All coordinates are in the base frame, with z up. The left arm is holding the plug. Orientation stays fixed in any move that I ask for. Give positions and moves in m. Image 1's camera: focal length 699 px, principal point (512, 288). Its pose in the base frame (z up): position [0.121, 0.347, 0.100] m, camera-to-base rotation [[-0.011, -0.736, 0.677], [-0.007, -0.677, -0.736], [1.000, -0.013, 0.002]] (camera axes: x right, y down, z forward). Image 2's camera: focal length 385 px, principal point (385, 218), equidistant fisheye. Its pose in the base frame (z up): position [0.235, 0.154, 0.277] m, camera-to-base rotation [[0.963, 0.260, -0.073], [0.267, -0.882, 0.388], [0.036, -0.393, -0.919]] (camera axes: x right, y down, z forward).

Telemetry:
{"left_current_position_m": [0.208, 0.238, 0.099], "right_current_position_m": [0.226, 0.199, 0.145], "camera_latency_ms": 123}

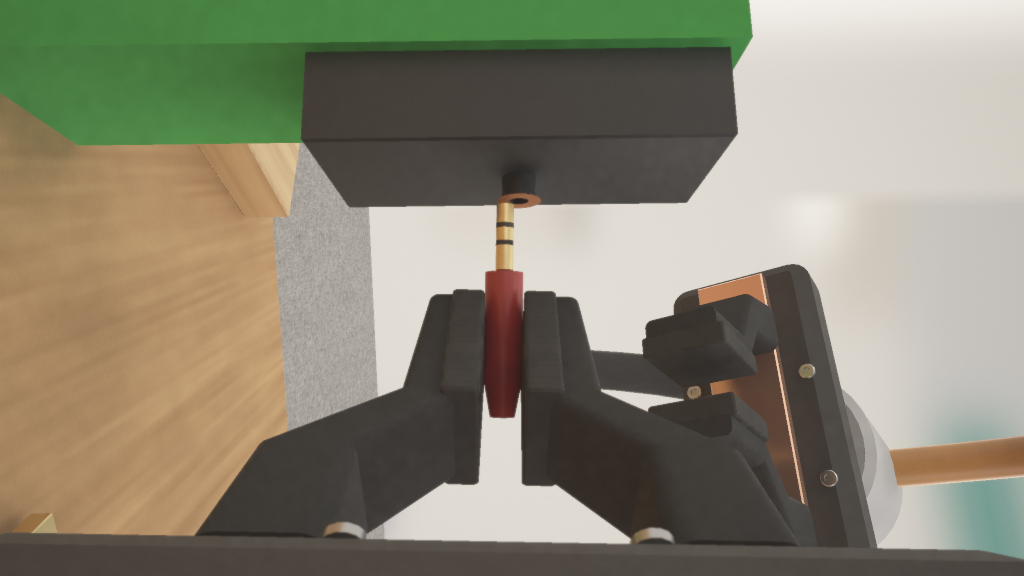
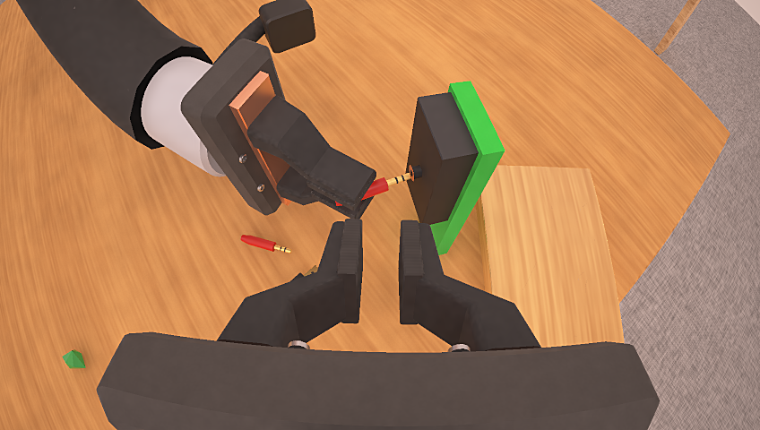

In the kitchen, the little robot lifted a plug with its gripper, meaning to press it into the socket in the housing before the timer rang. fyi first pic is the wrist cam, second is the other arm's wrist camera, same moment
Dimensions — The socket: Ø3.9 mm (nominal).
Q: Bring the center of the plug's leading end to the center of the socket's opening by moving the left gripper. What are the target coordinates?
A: [0.208, 0.238, 0.102]
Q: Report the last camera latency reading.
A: 123 ms
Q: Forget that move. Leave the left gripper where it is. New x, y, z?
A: [0.208, 0.238, 0.099]
